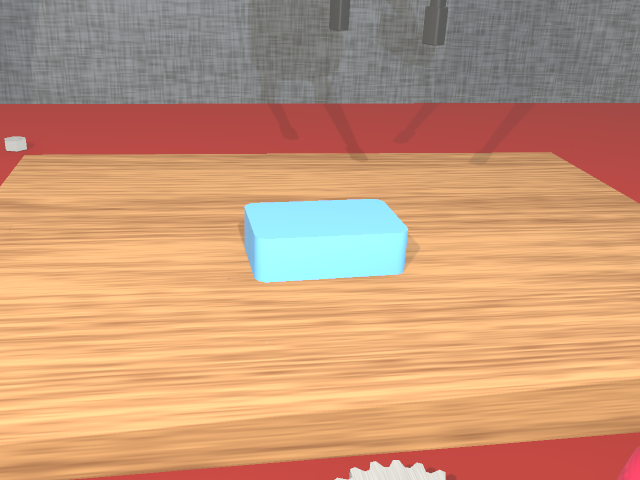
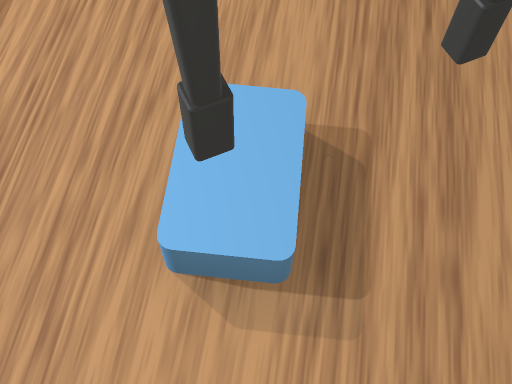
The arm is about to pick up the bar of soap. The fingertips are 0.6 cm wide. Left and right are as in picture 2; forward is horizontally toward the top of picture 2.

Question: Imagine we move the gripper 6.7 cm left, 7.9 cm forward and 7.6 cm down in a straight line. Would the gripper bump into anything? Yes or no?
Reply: No
